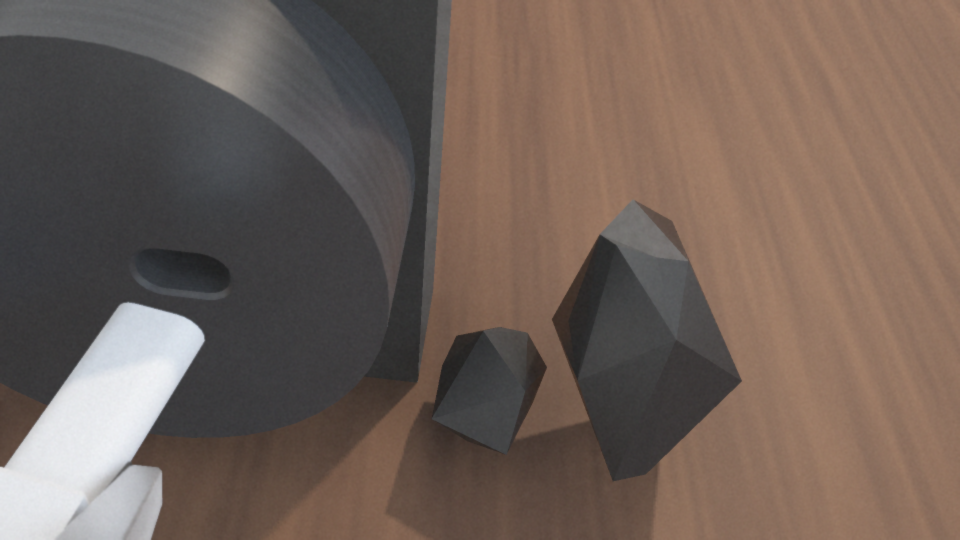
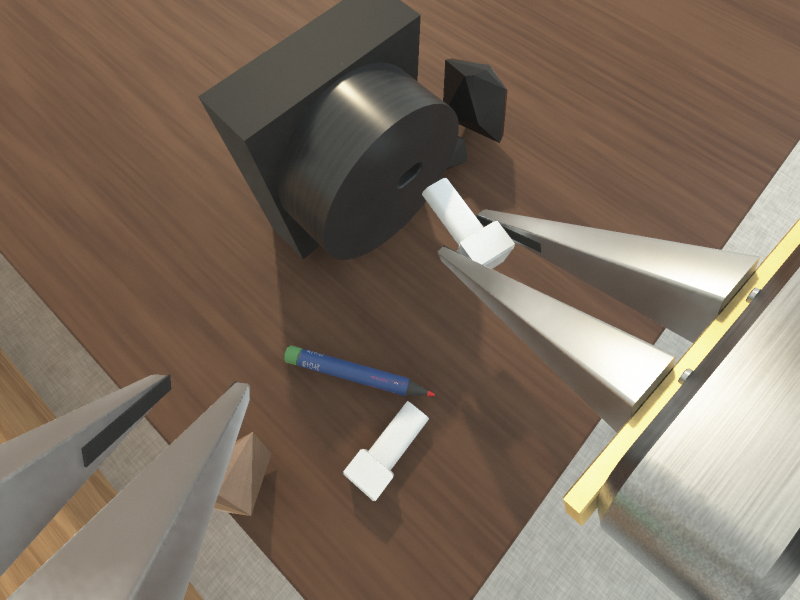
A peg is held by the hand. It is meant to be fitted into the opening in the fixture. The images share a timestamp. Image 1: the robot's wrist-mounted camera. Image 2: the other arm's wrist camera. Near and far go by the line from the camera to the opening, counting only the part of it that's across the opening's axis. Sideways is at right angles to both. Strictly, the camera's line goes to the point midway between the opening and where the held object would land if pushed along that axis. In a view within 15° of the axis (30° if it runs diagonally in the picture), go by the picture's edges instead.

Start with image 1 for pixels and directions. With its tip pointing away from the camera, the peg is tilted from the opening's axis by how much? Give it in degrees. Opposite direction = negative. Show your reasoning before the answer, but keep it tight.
If it were straight, the peg would be seen about 52° from end-on
It's seen about 61° from end-on
Its back end leans 61 - 52 = 9° away from the camera, so its tip points towards the camera
Answer: -9
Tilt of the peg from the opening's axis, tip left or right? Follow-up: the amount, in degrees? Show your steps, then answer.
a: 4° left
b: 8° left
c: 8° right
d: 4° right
Tip at [161, 324]
30 mm back along its center line: [53, 487]
If it were straight, that would be at [90, 486]
The difference has a component of 33.7 px left
At about 7.68 px/mm, that's 33.7 / 7.68 = 4.4 mm
Its back end leans asin(4.4 / 30) = 8° that way, so its tip points right
Answer: c
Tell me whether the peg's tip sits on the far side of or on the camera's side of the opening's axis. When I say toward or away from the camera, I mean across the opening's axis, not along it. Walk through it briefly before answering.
Image 1: tip at [161, 324], opening at [181, 274]
Image 2: tip at [434, 186], opening at [409, 175]
Let g be the gap along the axis, d the offset away from image 1's camera, and s the offset to the right in image 1
s ≈ 0.2 mm
In image 1 it looks 8.5 mm out along the axis: 0.75 g + 0.66 d = 8.5
In image 2 it looks -3.7 mm across the axis (down is positive): 0.77 d - 0.63 s = -3.7
Solving: g = 15.4 mm, d = -4.6 mm
Answer: Camera's side
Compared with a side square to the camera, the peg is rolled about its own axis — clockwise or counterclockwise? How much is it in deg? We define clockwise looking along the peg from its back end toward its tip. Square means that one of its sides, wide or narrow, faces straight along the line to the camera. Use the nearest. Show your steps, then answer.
Across its tip, its midline runs from [119, 313] to [203, 336]
Square to the camera, that would run from [119, 300] to [201, 348]
So it's rolled about 30° counterclockwise
Answer: Counterclockwise, 30°
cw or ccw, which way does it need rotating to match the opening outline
cw
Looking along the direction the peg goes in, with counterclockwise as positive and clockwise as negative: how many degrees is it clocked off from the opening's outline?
2°
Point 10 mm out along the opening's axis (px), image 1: [162, 316]
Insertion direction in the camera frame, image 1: [0.08, -0.69, 0.72]
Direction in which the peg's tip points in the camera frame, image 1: [0.28, -0.71, 0.65]
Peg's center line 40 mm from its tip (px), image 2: [481, 250]
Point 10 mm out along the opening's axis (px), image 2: [423, 187]
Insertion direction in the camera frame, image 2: [-0.69, -0.67, 0.26]
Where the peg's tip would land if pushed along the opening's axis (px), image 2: [412, 168]
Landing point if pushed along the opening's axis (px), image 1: [190, 258]
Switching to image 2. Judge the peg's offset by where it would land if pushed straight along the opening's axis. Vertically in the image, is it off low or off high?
High
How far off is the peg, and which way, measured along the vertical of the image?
3.7 mm toward the top
